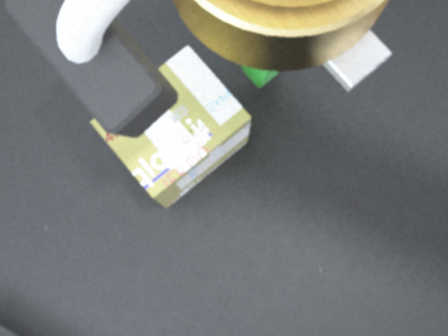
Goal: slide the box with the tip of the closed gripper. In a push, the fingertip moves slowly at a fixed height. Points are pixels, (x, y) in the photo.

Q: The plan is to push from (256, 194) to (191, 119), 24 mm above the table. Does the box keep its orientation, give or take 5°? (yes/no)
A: no
